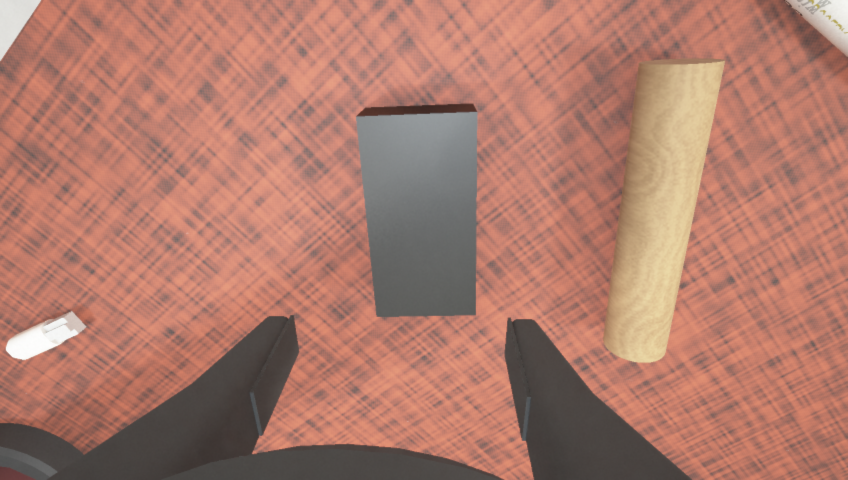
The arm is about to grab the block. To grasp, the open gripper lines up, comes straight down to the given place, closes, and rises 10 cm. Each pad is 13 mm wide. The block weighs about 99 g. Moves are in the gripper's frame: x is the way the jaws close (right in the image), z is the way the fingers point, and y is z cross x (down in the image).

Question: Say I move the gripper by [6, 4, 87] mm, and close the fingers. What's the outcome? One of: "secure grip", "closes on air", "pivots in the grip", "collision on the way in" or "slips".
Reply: secure grip
